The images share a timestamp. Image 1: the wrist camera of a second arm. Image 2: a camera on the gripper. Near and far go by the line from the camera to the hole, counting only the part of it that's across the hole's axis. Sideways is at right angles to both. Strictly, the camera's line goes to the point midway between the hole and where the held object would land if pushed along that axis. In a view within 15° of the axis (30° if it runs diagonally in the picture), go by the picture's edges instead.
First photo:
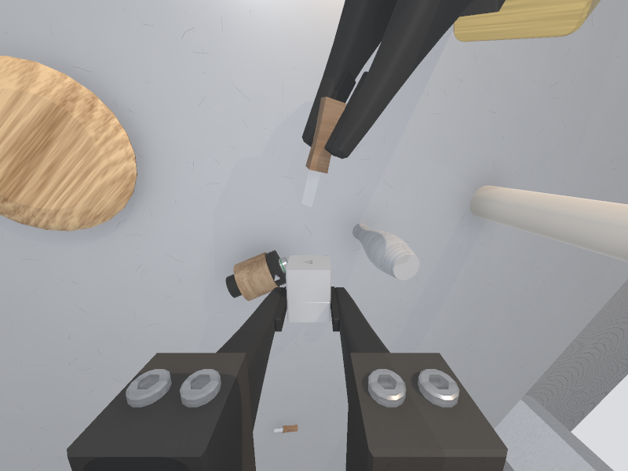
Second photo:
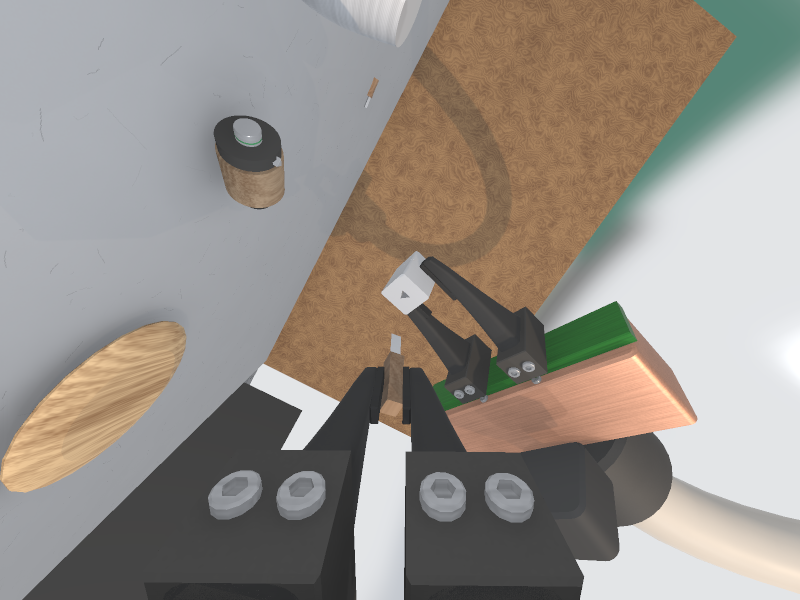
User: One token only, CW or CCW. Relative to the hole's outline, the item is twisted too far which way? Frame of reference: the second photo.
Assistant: CCW
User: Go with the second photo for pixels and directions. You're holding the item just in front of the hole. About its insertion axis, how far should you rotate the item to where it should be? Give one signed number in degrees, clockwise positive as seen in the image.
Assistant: +16°
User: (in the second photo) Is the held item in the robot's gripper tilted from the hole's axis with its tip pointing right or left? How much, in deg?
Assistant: left, 14°
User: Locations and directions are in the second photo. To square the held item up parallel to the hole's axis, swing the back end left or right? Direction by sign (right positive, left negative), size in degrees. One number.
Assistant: -14
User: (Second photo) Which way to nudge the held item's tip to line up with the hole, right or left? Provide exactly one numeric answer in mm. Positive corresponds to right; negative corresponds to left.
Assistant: -5
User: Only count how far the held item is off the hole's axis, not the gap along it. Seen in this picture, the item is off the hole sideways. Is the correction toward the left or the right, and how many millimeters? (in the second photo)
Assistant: Toward the left, 5 mm
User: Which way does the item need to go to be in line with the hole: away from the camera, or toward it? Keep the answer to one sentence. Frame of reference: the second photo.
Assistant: It needs to go toward the camera.
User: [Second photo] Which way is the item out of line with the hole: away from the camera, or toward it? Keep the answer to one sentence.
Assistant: It is out of line away from the camera.
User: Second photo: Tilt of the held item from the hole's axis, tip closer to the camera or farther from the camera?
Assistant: farther
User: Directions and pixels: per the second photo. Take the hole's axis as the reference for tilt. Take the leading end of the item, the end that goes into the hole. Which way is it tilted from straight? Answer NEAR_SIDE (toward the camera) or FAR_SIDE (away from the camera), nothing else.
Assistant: FAR_SIDE
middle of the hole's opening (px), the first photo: (309, 261)
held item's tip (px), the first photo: (307, 204)
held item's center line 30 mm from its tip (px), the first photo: (328, 119)
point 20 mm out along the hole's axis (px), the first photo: (308, 216)
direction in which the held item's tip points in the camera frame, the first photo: [-0.25, 0.88, 0.41]
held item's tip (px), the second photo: (395, 337)
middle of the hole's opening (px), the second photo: (404, 295)
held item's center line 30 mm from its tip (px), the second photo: (392, 393)
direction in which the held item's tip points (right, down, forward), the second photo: [0.01, -0.53, 0.85]
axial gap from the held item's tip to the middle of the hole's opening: 25 mm
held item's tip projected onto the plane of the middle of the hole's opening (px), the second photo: (411, 302)
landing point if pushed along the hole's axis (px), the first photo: (308, 266)
